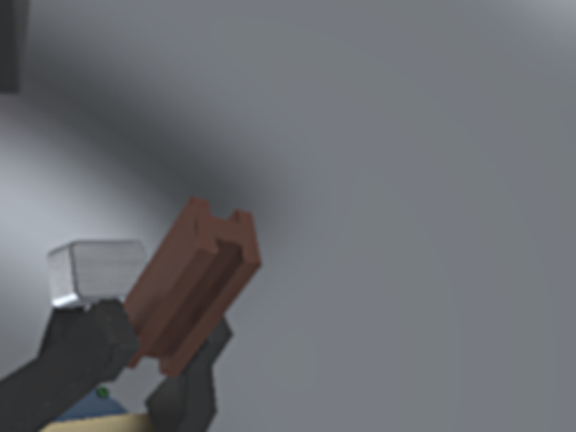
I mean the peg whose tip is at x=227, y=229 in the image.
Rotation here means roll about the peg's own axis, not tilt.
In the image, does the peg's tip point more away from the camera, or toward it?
Toward
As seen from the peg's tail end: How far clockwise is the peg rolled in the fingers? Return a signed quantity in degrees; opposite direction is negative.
-18
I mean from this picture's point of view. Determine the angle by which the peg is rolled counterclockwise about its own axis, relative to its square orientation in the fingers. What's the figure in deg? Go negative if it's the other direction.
-18
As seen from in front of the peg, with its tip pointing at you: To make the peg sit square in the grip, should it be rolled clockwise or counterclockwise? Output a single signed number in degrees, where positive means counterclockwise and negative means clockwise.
18
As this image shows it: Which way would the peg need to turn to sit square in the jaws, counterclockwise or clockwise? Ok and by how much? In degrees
Counterclockwise, 18 degrees
